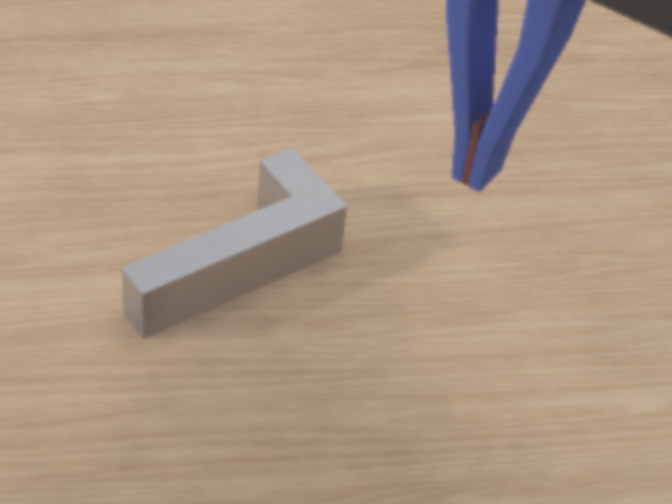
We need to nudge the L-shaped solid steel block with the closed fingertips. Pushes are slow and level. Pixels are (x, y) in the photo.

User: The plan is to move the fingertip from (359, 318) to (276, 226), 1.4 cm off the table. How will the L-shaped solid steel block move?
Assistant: It slides, and turns counterclockwise by about 25° (seen from above).
